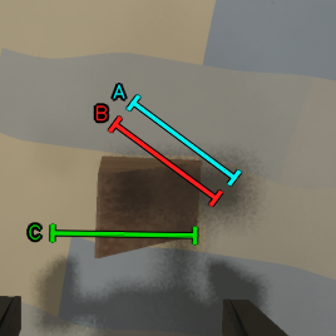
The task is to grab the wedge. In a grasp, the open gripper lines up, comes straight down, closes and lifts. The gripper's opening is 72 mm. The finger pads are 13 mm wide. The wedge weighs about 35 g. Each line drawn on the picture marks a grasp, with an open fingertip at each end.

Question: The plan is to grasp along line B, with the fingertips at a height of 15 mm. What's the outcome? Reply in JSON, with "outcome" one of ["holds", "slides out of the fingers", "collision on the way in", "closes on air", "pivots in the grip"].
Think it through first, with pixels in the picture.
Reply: Open fingertips: (115, 124) and (215, 198)
Way in: clear.
The fingers overlap it by 6 mm from their tips.
They meet a corner or a slope.
That's too steep for friction to hold.
Answer: {"outcome": "slides out of the fingers"}
